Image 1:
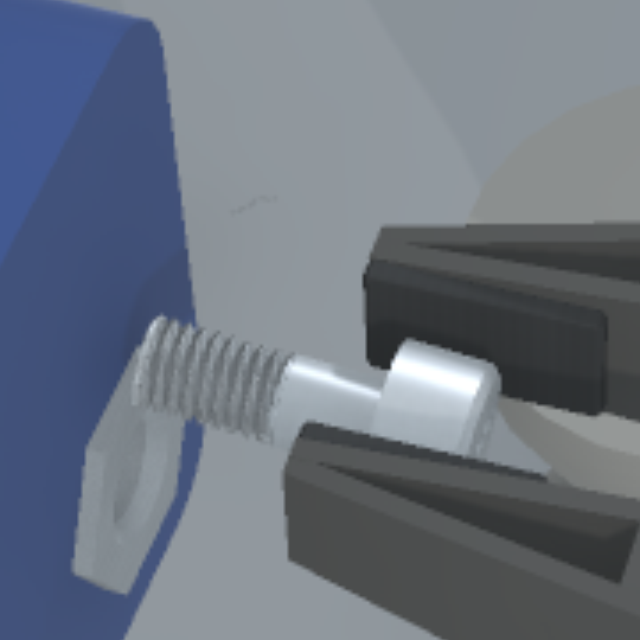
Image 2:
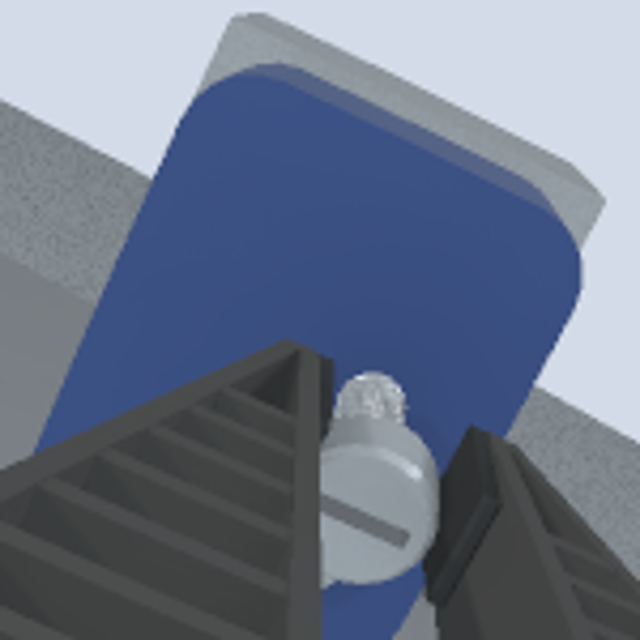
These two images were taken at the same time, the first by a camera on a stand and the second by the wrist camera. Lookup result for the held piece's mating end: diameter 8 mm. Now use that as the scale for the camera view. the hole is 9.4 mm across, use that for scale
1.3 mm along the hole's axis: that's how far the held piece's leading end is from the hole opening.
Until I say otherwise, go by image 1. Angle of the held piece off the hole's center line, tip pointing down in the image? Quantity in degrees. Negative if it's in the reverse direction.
-2

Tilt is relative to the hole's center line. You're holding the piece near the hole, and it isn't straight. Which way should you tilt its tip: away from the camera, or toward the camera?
away

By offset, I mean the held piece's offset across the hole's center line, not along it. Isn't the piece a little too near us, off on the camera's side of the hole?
Yes

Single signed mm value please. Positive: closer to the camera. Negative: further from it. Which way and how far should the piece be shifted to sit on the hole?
-11.4
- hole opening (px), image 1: (141, 474)
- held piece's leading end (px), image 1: (145, 359)
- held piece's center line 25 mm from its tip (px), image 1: (437, 445)
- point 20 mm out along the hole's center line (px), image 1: (365, 532)
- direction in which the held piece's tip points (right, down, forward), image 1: [-0.95, -0.28, 0.14]
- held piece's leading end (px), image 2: (371, 403)
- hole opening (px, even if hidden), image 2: (309, 504)
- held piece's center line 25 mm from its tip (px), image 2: (360, 504)
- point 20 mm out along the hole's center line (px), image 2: (296, 570)
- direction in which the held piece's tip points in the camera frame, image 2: [0.08, -0.42, 0.90]
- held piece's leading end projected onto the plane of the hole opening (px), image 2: (371, 400)
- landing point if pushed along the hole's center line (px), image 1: (130, 355)

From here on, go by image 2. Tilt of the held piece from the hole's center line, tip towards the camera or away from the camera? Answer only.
towards
